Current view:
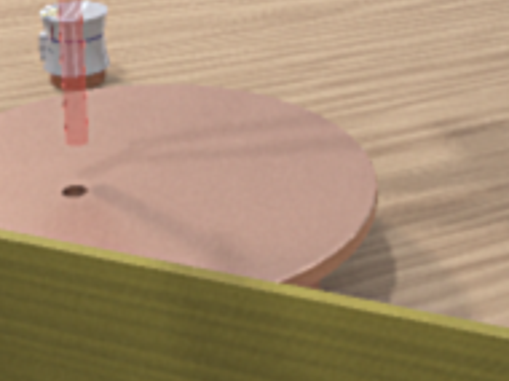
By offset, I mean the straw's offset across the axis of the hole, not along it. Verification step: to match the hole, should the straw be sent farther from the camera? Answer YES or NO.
NO
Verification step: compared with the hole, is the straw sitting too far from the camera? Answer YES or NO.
YES
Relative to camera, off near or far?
Far
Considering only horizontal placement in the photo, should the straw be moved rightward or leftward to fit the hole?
It should be moved leftward.
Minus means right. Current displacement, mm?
-1.5 mm
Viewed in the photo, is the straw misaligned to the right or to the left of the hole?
Right
